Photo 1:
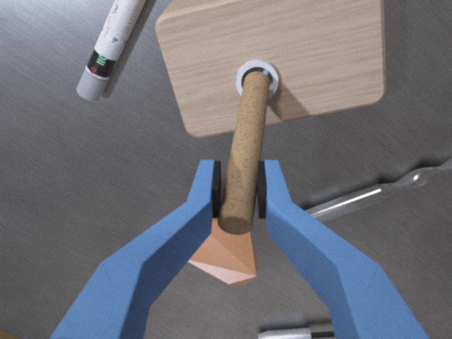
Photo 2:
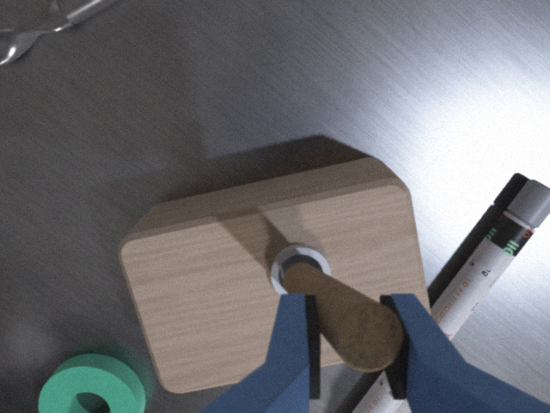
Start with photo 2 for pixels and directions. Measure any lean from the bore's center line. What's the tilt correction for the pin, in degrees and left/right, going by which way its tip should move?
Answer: 8° right
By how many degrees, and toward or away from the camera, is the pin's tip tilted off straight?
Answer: 16 degrees, away from the camera.
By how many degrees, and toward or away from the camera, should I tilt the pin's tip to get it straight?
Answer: 16 degrees, toward the camera.
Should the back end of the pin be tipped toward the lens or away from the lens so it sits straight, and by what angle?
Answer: Away from the lens, 16°
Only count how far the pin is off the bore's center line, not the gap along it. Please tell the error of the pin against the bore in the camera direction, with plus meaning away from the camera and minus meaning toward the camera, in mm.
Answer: +0.9 mm
